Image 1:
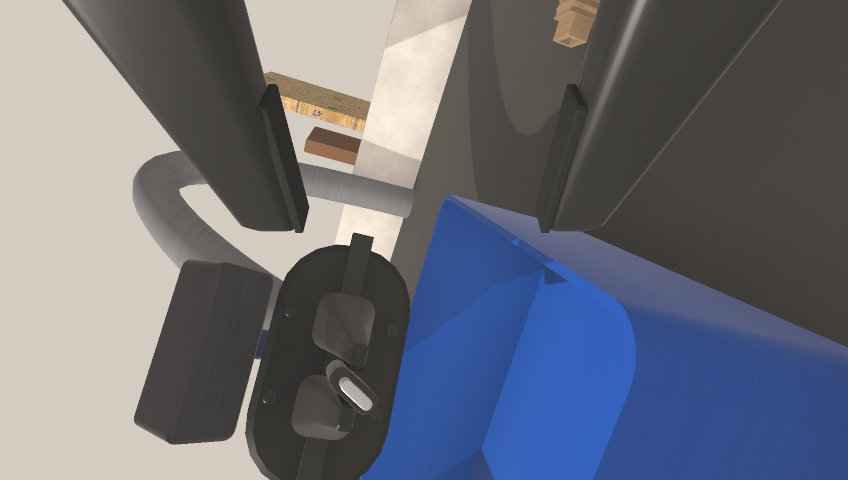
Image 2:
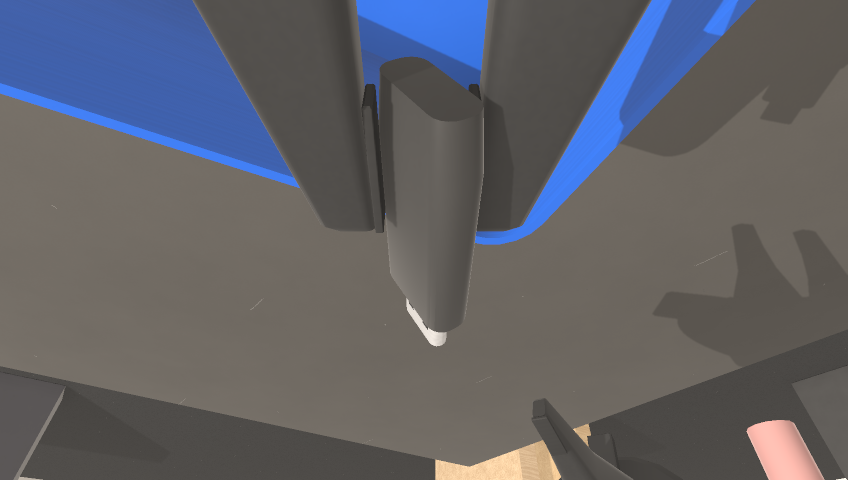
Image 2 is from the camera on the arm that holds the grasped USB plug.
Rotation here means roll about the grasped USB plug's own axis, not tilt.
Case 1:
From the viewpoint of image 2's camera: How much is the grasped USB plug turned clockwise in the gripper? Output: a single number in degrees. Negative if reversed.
-31.0
